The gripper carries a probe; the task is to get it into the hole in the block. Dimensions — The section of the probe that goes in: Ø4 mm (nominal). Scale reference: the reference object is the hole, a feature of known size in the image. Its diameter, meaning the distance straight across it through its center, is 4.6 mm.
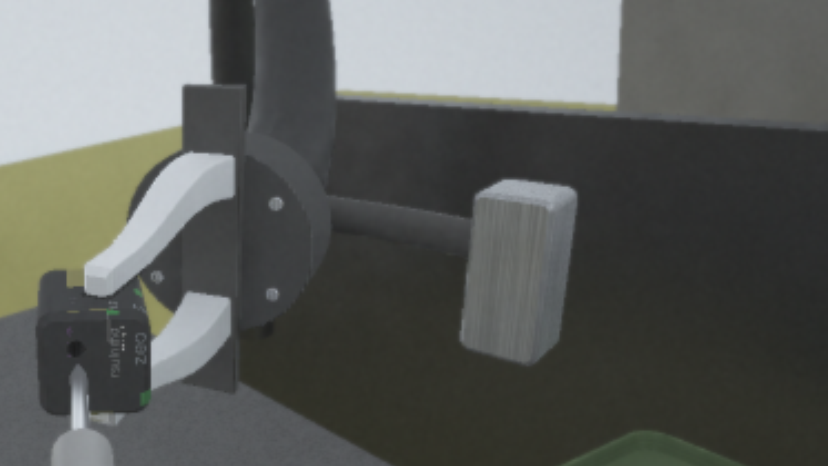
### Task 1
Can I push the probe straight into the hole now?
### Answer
Yes. It's lined up and straight, so slide it straight in.
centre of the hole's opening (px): (76, 349)
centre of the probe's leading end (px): (78, 364)
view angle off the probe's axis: 27°
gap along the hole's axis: 8.5 mm
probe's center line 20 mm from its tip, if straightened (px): (79, 406)
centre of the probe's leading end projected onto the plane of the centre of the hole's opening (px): (77, 349)
